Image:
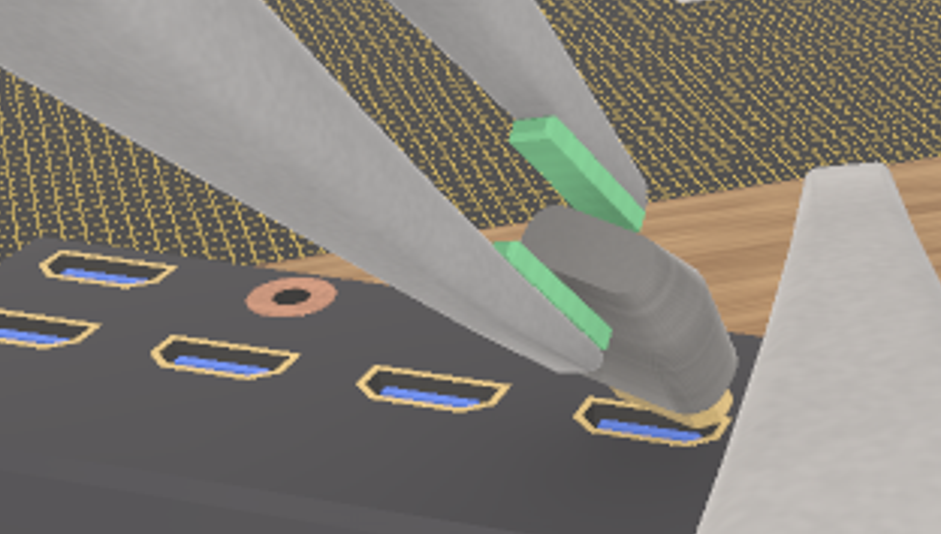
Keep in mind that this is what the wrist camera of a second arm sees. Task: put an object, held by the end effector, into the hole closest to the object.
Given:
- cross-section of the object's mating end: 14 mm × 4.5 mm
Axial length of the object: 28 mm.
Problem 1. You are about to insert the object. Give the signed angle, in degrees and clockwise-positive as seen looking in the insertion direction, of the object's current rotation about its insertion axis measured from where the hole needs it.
+14°
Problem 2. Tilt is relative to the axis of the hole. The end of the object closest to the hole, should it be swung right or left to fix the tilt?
It should be swung left.
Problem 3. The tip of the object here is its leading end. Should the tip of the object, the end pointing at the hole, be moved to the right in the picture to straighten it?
No
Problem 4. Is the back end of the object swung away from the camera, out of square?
No
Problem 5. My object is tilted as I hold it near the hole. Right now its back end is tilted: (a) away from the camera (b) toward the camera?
b
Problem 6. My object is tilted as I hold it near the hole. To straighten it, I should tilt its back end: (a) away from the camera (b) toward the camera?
a
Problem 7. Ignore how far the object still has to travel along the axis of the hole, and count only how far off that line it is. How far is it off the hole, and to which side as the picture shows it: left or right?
2 mm to the right
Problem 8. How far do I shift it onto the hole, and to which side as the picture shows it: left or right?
2 mm to the left
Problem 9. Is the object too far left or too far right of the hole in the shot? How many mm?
Right, 2 mm
